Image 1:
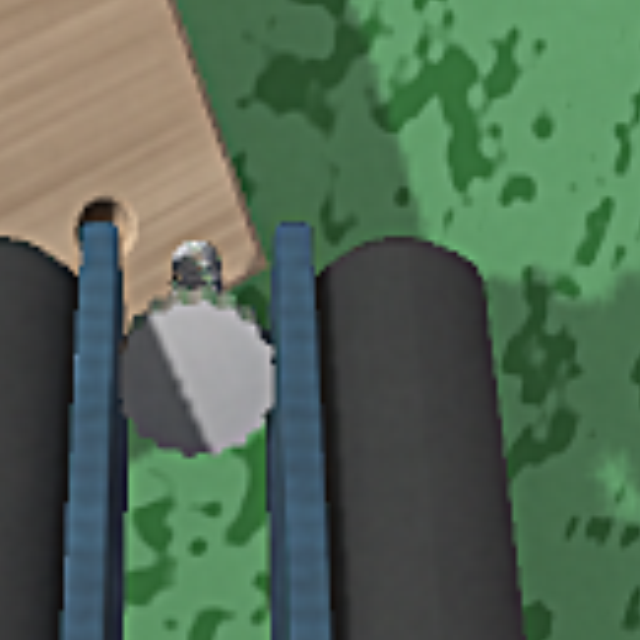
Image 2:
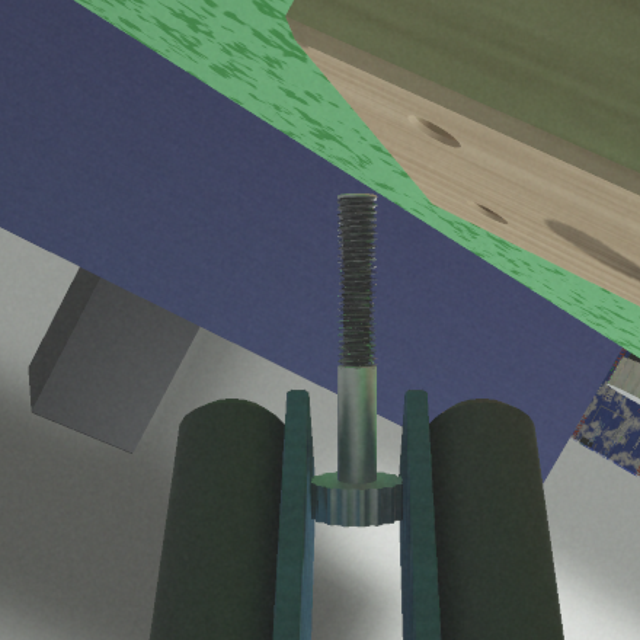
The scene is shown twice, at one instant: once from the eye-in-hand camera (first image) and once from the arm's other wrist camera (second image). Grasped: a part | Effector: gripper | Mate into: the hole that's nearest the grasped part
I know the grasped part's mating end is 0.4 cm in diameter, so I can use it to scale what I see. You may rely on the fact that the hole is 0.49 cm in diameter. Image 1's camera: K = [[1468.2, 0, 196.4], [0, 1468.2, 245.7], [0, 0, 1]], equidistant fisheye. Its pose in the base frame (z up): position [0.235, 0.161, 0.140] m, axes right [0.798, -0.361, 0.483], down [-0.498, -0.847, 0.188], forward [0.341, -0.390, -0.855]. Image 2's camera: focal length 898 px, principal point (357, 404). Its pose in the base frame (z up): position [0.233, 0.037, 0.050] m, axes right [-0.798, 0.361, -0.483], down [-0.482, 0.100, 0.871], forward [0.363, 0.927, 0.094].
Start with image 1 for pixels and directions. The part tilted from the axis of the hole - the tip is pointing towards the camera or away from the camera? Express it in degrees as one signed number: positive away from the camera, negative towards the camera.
+27
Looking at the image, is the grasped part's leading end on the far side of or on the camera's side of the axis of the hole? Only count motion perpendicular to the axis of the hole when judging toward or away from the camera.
far side
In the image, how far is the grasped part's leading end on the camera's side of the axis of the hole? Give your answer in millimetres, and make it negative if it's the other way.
-3.8
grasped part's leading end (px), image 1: (196, 263)
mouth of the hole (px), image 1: (106, 229)
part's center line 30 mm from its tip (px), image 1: (196, 373)
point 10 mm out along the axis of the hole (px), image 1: (162, 252)
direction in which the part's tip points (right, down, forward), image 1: [0.00, -0.21, 0.98]
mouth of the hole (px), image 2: (434, 131)
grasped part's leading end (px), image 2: (357, 195)
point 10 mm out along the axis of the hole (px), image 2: (384, 223)
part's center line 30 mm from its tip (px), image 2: (357, 502)
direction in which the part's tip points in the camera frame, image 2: [0.00, -0.99, -0.12]
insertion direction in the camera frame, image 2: [0.48, -0.87, -0.09]
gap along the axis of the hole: 9.1 mm
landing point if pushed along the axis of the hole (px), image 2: (403, 110)
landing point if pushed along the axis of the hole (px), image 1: (144, 242)
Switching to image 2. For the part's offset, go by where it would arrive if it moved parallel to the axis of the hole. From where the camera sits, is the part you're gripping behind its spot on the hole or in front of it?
In front
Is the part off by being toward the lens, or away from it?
Toward the lens, 1.4 mm.
